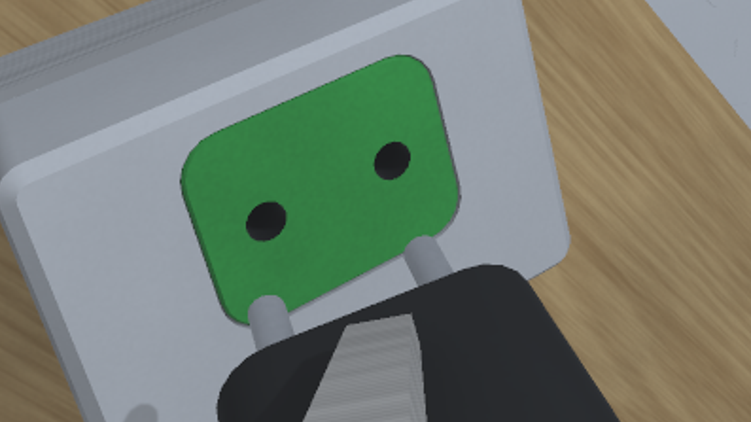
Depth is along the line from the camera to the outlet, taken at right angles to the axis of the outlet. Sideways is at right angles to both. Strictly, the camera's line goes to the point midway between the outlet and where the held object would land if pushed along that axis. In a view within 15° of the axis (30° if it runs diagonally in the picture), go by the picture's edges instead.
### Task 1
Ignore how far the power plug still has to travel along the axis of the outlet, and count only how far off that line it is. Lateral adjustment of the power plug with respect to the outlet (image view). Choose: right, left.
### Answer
Right

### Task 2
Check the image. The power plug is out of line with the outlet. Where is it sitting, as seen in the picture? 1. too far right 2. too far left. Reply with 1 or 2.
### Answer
2

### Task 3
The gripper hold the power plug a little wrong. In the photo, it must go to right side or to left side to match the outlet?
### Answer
Right side

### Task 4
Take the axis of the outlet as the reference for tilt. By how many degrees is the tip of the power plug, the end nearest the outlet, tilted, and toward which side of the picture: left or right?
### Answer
12° to the right
